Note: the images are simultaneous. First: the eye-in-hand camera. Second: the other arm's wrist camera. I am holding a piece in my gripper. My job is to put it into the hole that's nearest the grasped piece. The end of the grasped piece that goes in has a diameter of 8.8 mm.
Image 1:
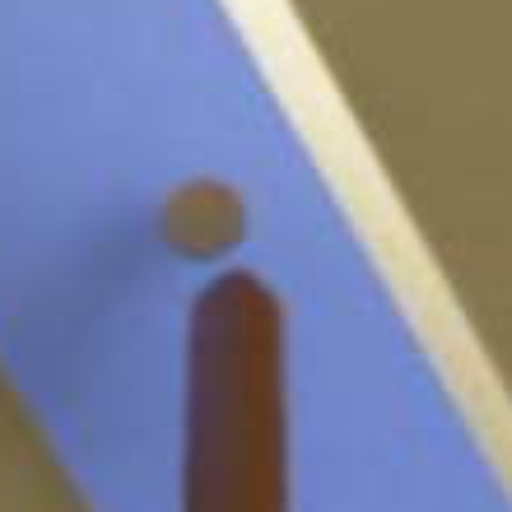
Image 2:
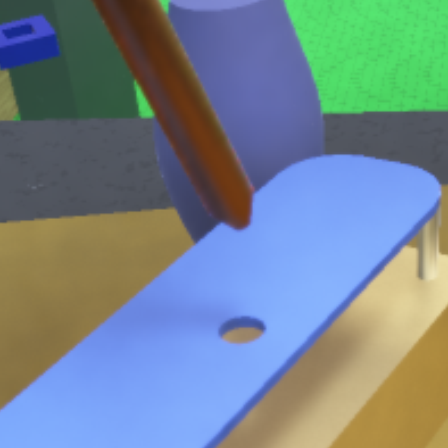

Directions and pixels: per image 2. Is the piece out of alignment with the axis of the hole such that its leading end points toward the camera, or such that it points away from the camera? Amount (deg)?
5.6° away

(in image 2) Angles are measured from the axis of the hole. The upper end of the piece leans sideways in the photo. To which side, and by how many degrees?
Left, 18.2°

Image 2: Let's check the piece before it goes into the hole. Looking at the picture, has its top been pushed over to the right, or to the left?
Left

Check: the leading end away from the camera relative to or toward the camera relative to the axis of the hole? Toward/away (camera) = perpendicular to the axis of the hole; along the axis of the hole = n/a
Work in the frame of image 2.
Toward

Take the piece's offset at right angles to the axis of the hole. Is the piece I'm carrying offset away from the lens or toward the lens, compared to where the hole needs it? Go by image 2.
It's offset toward the lens.
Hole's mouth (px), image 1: [203, 220]
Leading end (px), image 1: [236, 280]
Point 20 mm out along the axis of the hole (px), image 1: [208, 284]
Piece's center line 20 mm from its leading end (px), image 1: [235, 425]
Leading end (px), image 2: [242, 224]
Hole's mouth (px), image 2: [241, 330]
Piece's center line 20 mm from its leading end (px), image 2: [193, 129]
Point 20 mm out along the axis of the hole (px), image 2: [230, 237]
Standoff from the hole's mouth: 23.2 mm
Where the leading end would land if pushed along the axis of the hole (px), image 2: [254, 333]
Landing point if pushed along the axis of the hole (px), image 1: [227, 206]

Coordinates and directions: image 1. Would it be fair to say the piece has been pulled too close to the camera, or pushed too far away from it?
pulled

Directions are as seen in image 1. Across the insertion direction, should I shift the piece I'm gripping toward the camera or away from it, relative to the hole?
I should shift it away from the camera.
